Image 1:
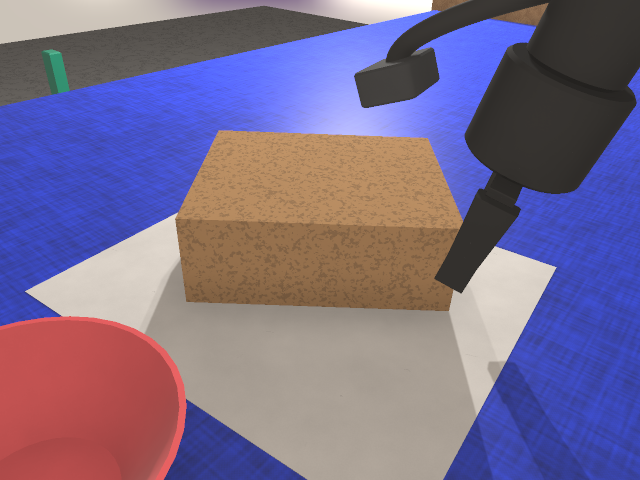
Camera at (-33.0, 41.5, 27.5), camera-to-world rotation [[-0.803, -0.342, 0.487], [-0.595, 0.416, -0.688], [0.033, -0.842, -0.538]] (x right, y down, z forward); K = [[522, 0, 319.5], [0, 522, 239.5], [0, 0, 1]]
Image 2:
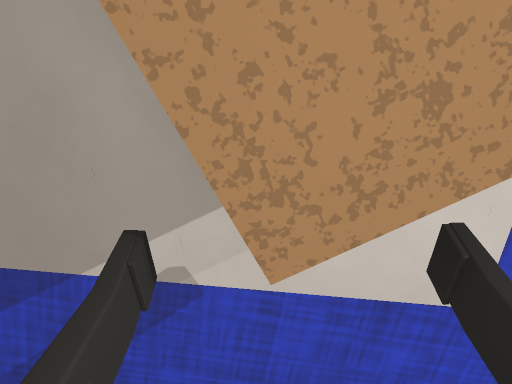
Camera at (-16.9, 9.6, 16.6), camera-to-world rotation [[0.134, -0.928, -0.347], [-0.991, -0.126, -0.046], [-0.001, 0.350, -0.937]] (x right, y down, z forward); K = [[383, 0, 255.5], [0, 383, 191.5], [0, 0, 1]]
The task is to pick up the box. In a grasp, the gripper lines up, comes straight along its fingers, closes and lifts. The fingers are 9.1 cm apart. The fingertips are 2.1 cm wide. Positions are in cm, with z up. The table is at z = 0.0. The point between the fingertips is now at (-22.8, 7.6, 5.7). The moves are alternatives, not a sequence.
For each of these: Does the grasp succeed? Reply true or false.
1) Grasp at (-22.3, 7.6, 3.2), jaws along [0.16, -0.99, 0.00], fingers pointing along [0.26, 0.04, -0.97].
false
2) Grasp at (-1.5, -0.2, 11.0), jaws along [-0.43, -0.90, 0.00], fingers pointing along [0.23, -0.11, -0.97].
false
